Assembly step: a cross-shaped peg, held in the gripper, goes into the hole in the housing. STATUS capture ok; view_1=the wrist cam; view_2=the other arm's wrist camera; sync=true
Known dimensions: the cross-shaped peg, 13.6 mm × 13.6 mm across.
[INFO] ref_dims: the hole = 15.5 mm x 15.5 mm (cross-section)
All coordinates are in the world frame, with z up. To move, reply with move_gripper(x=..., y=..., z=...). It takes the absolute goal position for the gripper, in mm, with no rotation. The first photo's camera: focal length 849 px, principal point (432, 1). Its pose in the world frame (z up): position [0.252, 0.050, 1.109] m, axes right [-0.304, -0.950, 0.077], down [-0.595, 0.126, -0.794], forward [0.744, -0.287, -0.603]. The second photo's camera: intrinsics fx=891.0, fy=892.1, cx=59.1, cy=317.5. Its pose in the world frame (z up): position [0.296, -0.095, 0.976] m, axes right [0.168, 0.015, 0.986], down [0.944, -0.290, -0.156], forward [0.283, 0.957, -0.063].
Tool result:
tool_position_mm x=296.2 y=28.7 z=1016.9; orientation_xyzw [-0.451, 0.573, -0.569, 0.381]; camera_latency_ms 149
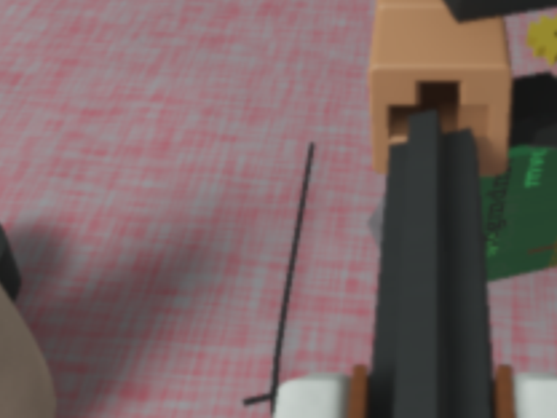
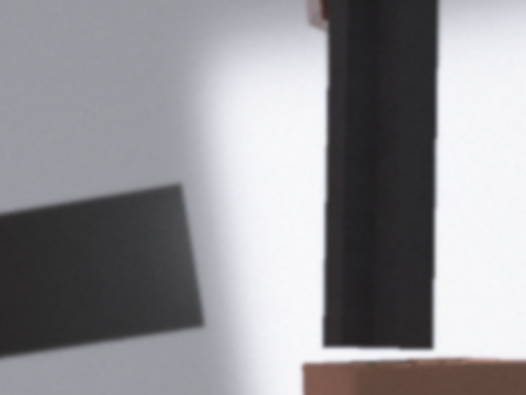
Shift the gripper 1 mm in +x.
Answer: move_gripper(x=297.2, y=28.7, z=1016.9)
